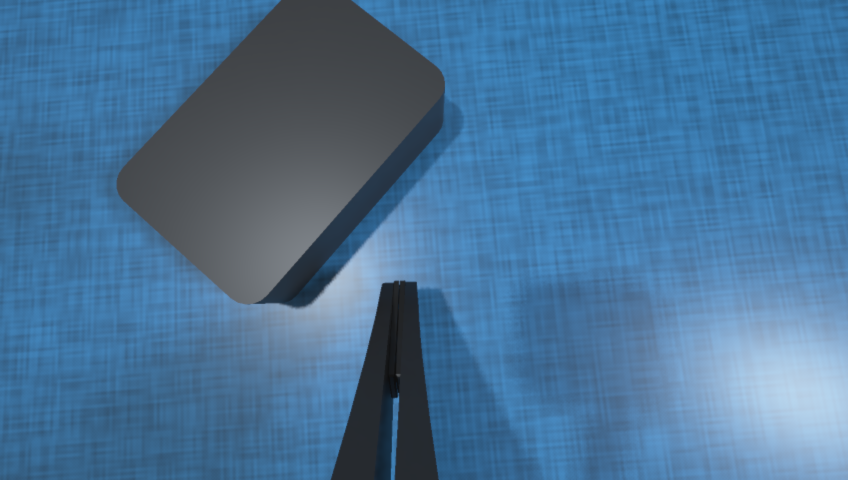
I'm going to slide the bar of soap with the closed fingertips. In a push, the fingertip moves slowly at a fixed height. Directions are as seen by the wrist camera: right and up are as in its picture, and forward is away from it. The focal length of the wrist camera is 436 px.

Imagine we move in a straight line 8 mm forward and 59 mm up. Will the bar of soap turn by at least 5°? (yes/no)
yes
